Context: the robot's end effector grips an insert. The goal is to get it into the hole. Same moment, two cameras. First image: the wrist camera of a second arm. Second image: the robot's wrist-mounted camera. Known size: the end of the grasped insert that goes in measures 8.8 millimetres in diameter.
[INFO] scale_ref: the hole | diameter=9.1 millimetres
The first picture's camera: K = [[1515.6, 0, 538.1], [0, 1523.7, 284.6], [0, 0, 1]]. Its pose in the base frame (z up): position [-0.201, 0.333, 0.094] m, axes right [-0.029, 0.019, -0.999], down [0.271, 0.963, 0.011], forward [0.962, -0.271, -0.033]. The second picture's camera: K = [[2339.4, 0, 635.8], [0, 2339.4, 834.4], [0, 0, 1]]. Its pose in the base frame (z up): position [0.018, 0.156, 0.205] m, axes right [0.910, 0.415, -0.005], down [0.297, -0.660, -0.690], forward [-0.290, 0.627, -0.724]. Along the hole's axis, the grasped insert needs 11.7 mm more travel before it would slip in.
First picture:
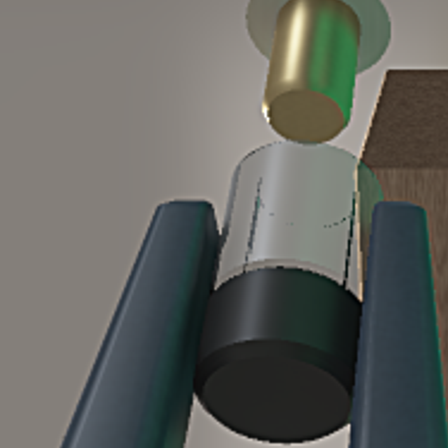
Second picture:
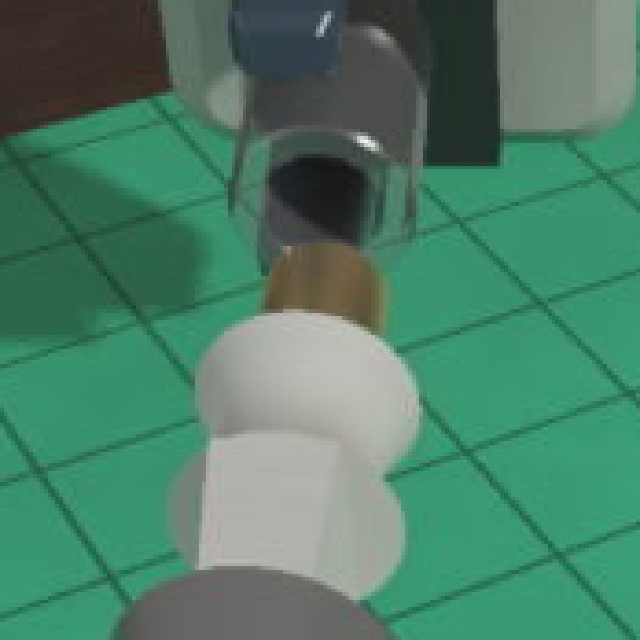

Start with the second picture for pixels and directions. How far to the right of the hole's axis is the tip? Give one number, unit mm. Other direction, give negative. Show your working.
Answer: Tip at (328, 286), hole at (322, 211)
Gap along the axis ≈ 11.7 mm
Pushed straight in, it lands at (341, 193)
Its miss has a component of 16.3 px to the right
Scale that way ≈ 13.63 px/mm
Offset = 16.3 / 13.63 = 1.2 mm
=> 1.2
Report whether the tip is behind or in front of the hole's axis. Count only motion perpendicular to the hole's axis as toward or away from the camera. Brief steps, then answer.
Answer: The second picture: tip at (328, 286), hole at (322, 211)
The first picture: tip at (305, 117), hole at (307, 192)
Let g be the gap along the axis, d the offset away from the second picture's camera, and s the offset to the right in the second picture
s ≈ 1.2 mm
In the second picture it looks 5.0 mm out along the axis: 0.56 g + 0.83 d = 5.0
In the first picture it looks -1.2 mm across the axis (right is positive): 0.92 d + 0.4 s = -1.2
Solving: g = 11.6 mm, d = -1.8 mm
=> in front
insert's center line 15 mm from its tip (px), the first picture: (320, 16)
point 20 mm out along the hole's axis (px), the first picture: (328, 50)
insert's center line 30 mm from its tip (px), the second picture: (278, 570)
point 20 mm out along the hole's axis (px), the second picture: (298, 376)
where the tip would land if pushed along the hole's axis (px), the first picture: (292, 203)
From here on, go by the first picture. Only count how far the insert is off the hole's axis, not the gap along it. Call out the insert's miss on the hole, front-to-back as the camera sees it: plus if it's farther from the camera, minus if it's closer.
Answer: +1.8 mm
